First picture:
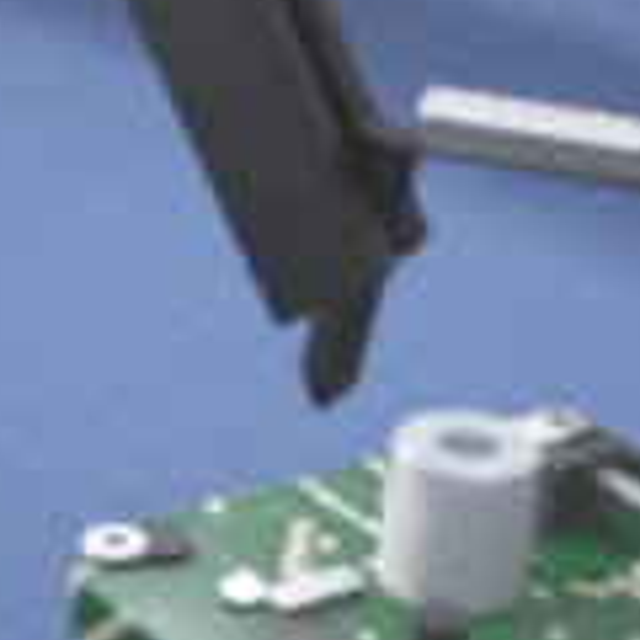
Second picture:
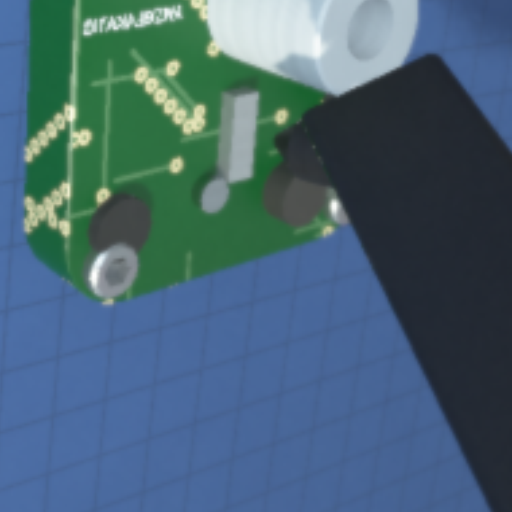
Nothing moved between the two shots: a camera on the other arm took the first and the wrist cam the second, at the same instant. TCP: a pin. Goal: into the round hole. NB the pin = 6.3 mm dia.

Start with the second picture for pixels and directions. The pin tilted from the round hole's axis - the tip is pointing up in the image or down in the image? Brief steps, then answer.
Tip at [277, 140]
10 mm back along its center line: [368, 161]
If it were straight, that would be at [363, 178]
The difference has a component of 17.9 px up in the image
At about 11.27 px/mm, that's 17.9 / 11.27 = 1.6 mm
Its rear end leans asin(1.6 / 10) = 9° that way, so its tip points down in the image
So: down
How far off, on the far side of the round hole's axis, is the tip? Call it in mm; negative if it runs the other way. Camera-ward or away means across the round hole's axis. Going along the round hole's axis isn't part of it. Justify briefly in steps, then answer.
The second picture: tip at [277, 140], round hole at [370, 28]
The first picture: tip at [319, 408], round hole at [468, 444]
Let g be the gap along the axis, d the offset away from the second picture's camera, and s the offset downward in the second picture
s ≈ 13.4 mm
In the second picture it looks -4.7 mm out along the axis: 0.81 g + 0.59 d - 0.04 s = -4.7
In the first picture it looks 1.5 mm out along the axis: 0.9 g - 0.4 d - 0.16 s = 1.5
Solving: g = 0.6 mm, d = -7.8 mm
So: -7.8
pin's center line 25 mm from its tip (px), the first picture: [381, 176]
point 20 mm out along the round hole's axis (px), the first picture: [492, 258]
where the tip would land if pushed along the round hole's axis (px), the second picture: [273, 138]
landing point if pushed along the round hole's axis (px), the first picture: [318, 414]
